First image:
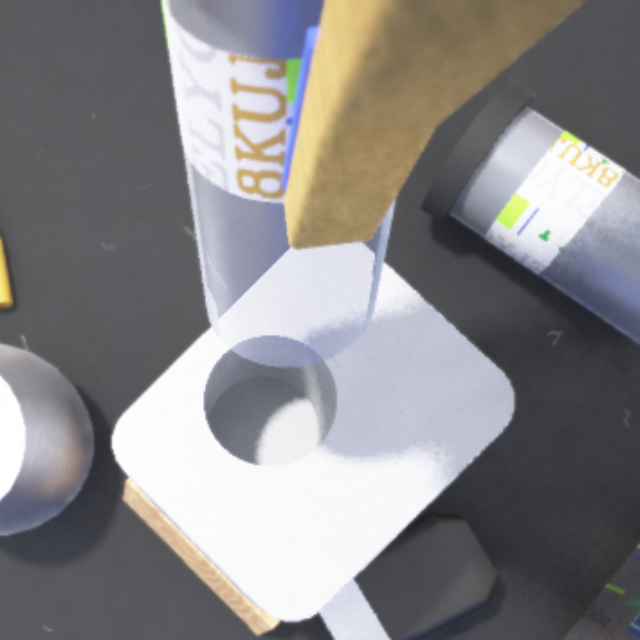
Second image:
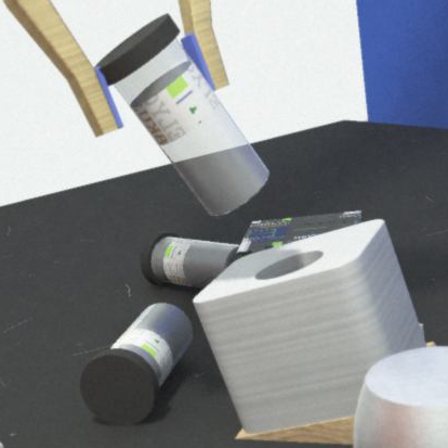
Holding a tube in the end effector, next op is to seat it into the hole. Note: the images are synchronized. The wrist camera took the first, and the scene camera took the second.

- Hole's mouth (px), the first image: x=270, y=400
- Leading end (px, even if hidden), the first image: x=290, y=300
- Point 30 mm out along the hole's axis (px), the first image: x=281, y=356
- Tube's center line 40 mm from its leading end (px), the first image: x=294, y=74
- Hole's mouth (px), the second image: x=289, y=265
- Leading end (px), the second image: x=240, y=194
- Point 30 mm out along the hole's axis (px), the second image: x=263, y=194
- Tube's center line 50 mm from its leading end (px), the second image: x=163, y=88
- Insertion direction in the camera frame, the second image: [0.35, 0.91, 0.23]
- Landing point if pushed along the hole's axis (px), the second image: x=269, y=273
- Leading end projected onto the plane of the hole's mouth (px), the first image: x=275, y=361
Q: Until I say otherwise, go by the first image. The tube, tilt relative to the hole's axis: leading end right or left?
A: Right
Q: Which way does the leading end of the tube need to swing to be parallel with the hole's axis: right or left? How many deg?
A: Left, 8.2 deg
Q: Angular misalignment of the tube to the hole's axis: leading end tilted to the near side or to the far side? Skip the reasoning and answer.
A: Near side
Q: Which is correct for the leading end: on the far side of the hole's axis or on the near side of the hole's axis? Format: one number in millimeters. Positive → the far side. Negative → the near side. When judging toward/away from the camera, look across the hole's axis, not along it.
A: 8.6
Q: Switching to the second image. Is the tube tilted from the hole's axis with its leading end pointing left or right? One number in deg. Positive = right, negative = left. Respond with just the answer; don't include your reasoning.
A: 14.5
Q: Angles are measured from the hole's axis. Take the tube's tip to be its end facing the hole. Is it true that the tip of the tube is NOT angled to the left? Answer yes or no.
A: yes
